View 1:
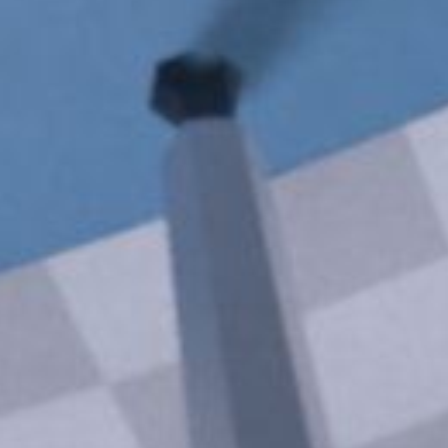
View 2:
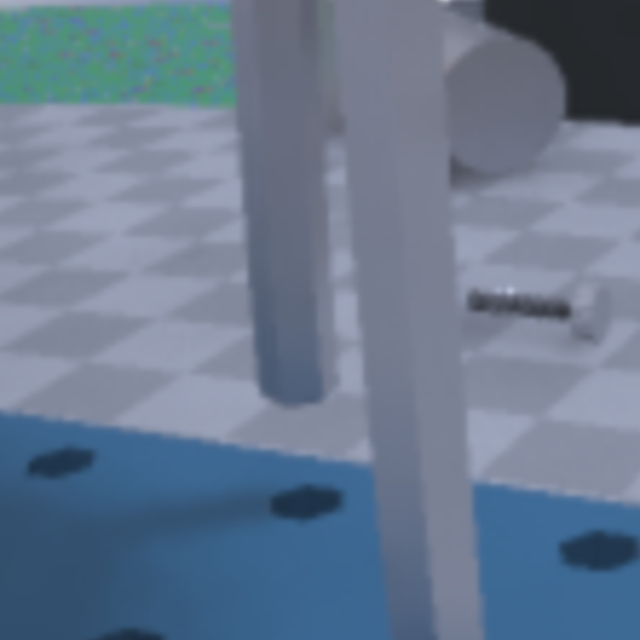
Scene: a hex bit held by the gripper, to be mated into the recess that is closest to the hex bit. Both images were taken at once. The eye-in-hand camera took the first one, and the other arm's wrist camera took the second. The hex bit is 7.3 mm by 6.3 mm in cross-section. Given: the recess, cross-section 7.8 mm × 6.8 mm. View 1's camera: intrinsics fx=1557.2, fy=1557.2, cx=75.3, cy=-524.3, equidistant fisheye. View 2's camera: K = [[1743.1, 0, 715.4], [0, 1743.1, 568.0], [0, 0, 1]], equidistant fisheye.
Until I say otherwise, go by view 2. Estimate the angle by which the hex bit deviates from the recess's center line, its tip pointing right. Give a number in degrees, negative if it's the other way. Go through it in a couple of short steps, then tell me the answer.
Tip at (299, 394)
30 mm back along its center line: (276, 60)
If it were straight, that would be at (267, 61)
The difference has a component of 9.3 px right
At about 11.97 px/mm, that's 9.3 / 11.97 = 0.8 mm
Its tail end leans asin(0.8 / 30) = 2° that way, so its tip points left
Answer: -2

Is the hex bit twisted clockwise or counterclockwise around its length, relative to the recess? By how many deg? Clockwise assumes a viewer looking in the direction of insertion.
clockwise, 22 degrees

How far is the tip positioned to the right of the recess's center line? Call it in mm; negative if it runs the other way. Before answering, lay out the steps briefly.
Tip at (299, 394), recess at (305, 502)
Gap along the axis ≈ 10.3 mm
Pushed straight in, it lands at (311, 498)
Its miss has a component of 6.3 px right
Scale that way ≈ 10.91 px/mm
Offset = 6.3 / 10.91 = 0.6 mm
Answer: 0.6

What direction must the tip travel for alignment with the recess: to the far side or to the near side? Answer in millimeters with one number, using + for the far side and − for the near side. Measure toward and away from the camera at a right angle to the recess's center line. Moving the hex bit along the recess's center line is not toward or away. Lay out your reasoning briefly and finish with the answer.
View 2: tip at (299, 394), recess at (305, 502)
View 1: tip at (210, 156), recess at (195, 90)
Let g be the gap along the axis, d the offset away from view 2's camera, and s the offset to the right in view 2
s ≈ 0.6 mm
In view 2 it looks 9.6 mm out along the axis: 0.91 g + 0.42 d = 9.6
In view 1 it looks 0.1 mm across the axis (right is positive): 0.71 d - 0.7 s = 0.1
Solving: g = 10.2 mm, d = 0.7 mm
Answer: -0.7
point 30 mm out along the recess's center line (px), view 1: (232, 279)
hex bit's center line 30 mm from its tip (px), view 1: (252, 395)
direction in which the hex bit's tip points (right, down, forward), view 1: [0.00, -0.03, 1.00]
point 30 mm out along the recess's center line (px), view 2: (271, 182)
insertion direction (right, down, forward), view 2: [0.01, 0.88, 0.47]
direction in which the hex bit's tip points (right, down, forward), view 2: [-0.01, 0.89, 0.45]
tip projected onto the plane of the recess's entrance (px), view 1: (199, 101)
